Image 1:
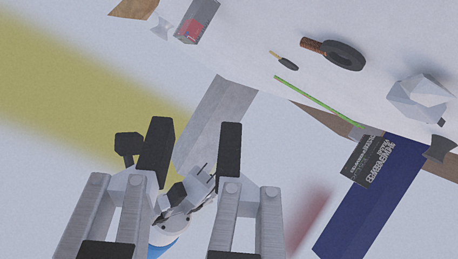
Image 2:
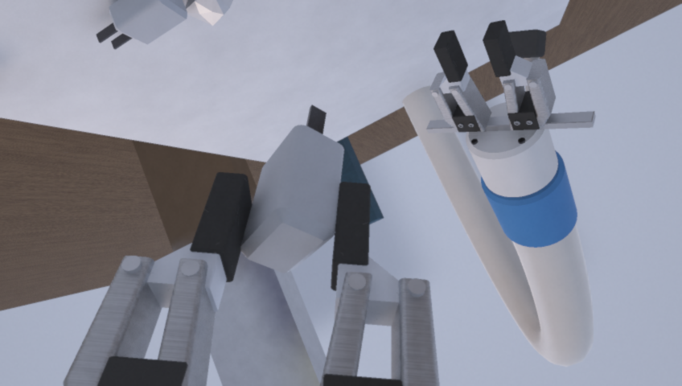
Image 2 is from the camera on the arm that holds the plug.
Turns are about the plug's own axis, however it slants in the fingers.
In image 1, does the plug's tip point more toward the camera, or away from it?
Toward

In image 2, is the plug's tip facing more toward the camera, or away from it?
Away

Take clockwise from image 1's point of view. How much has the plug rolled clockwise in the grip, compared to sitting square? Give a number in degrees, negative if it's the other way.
-31
